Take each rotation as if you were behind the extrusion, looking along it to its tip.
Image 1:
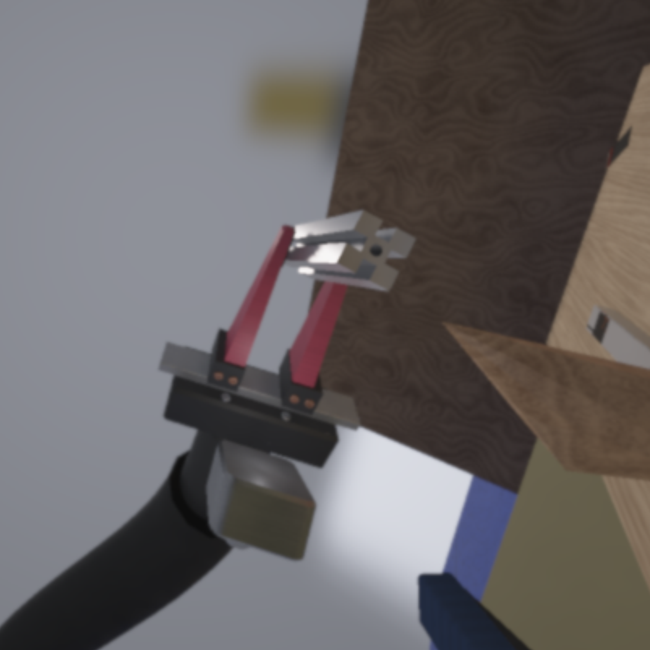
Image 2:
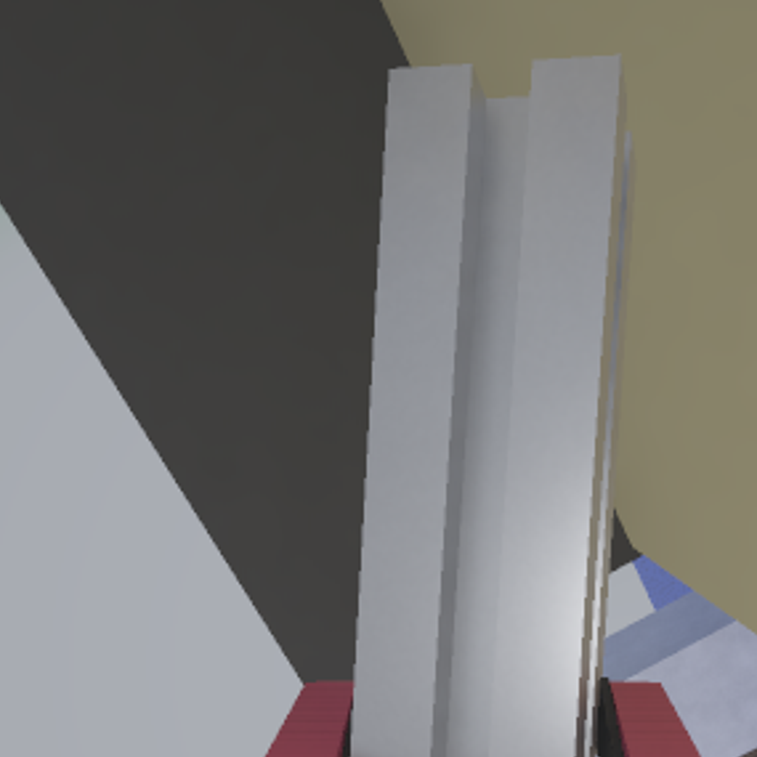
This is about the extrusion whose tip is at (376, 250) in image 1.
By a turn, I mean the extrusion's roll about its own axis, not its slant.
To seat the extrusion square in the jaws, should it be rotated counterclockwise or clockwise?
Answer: clockwise
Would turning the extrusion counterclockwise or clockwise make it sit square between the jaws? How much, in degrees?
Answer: 12° clockwise
